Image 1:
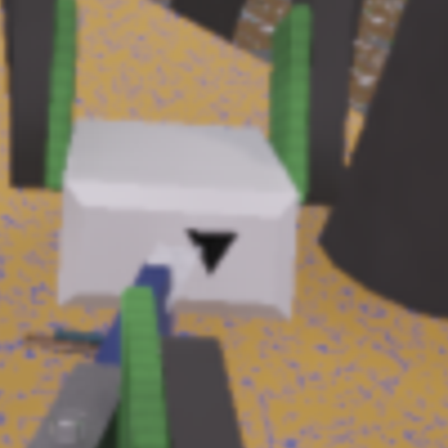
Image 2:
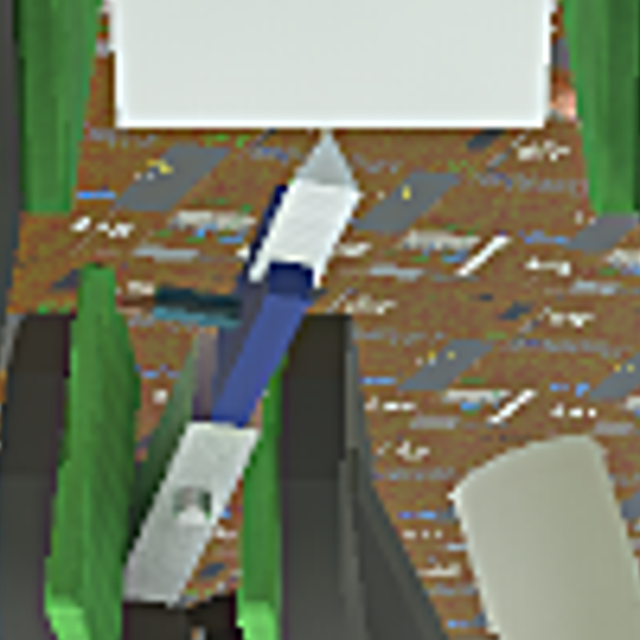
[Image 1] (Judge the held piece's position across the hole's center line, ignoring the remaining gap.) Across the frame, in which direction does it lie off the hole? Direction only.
left

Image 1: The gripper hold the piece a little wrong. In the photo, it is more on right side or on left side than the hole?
Left side

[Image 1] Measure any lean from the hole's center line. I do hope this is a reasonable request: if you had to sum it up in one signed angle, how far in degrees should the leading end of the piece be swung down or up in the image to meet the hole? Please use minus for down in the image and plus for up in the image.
-10.0°

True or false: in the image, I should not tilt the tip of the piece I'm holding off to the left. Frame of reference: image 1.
False
